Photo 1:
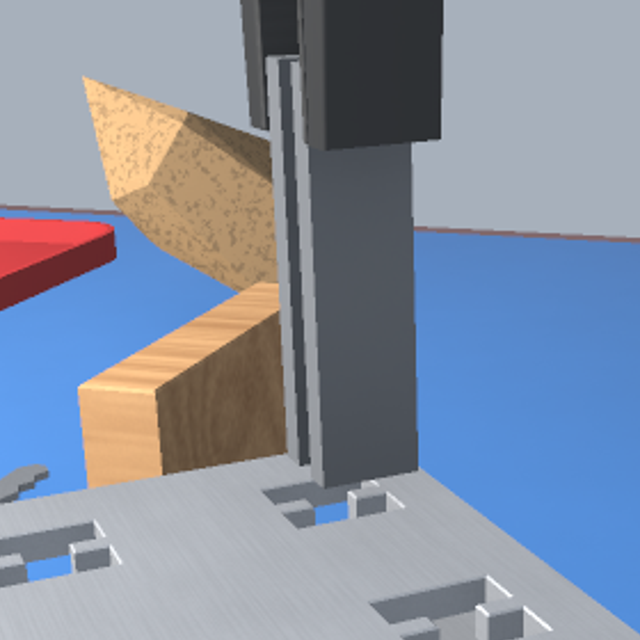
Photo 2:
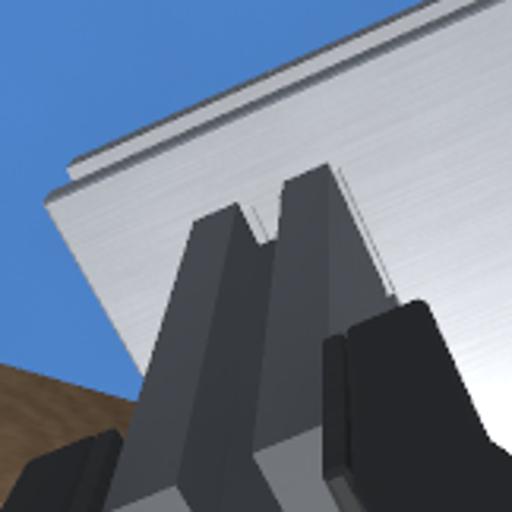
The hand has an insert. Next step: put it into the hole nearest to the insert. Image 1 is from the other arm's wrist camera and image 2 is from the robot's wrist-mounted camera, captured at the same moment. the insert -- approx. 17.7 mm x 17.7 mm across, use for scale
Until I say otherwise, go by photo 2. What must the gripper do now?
Shift the insert 1.0 mm right and 3.8 mm away from the camera. Then slide it straight in.
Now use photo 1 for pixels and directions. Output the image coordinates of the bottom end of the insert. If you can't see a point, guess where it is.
(352, 463)
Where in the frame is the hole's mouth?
(331, 498)
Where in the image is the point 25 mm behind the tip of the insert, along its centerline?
(346, 327)
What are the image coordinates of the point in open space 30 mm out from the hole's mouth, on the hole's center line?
(324, 335)
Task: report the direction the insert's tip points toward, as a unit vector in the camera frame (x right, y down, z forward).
[0.03, 0.94, 0.33]
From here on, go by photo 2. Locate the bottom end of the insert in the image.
(292, 256)
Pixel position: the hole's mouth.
(299, 270)
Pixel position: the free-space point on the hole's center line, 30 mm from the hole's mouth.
(293, 364)
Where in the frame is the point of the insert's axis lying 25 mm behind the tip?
(286, 334)
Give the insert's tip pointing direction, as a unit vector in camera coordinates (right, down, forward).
[-0.05, -0.44, 0.89]
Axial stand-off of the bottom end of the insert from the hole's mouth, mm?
6.2 mm
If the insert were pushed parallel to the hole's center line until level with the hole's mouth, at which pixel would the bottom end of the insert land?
(293, 240)
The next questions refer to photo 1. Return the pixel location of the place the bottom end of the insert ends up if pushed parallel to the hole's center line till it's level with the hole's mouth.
(353, 496)
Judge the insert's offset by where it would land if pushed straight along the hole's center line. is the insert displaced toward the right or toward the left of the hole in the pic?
toward the right
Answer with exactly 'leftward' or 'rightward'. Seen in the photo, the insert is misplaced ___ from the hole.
rightward
